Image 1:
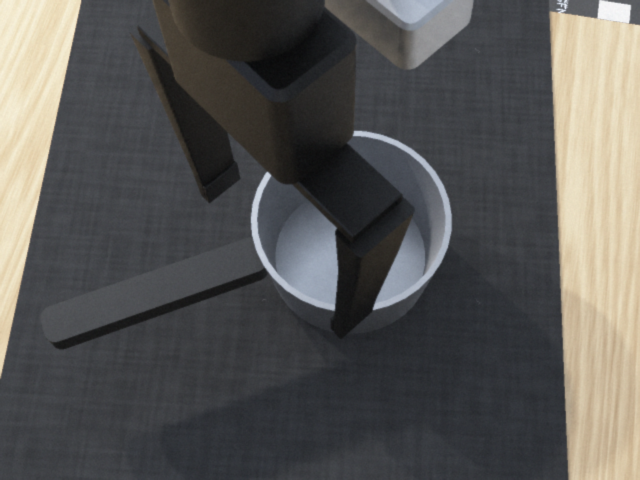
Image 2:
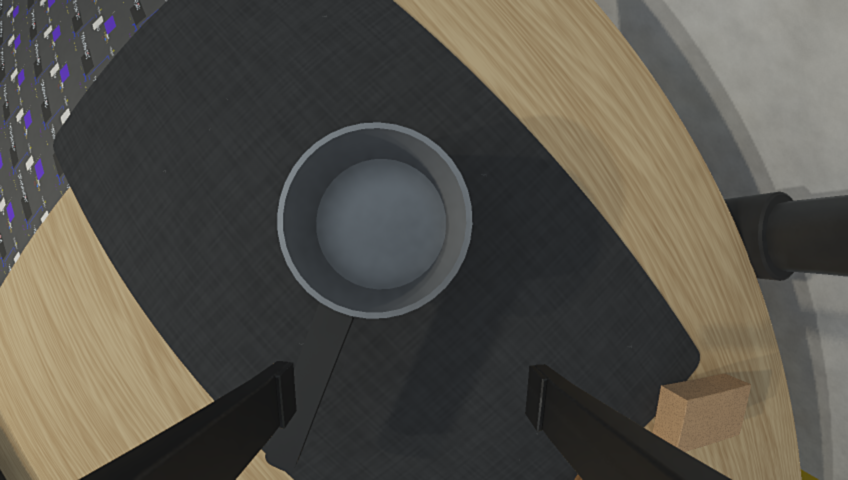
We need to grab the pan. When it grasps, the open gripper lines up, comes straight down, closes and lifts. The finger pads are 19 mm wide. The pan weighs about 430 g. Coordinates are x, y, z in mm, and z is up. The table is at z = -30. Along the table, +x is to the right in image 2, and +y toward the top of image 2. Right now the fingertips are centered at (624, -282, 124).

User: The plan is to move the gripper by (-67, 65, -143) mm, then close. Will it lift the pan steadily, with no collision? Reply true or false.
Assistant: true
